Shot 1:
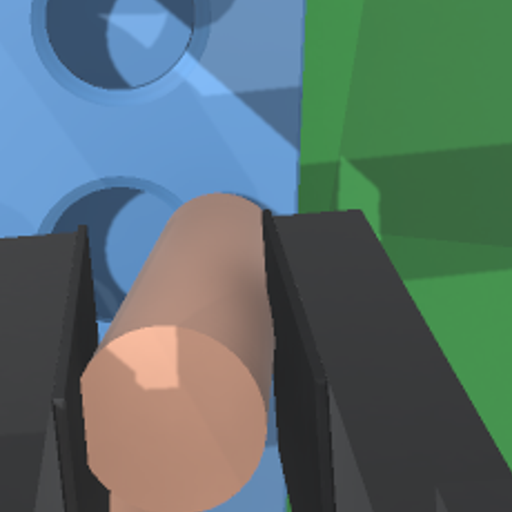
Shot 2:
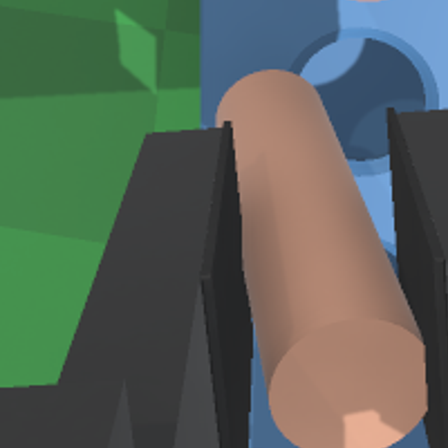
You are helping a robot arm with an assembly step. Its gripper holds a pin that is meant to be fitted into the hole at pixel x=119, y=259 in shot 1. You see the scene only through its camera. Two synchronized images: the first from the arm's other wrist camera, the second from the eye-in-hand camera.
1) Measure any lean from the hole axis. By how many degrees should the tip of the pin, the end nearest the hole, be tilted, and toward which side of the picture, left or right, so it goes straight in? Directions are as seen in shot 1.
10° to the left
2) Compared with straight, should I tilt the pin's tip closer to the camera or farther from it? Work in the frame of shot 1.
Closer to the camera.
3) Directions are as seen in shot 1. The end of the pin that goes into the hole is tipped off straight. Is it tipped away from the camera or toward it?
away
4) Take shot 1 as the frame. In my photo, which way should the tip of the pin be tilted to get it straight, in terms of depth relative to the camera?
Toward the camera
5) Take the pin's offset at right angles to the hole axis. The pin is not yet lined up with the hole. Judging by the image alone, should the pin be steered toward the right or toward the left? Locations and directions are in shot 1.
Toward the left
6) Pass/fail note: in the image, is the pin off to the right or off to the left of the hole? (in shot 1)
Off to the right
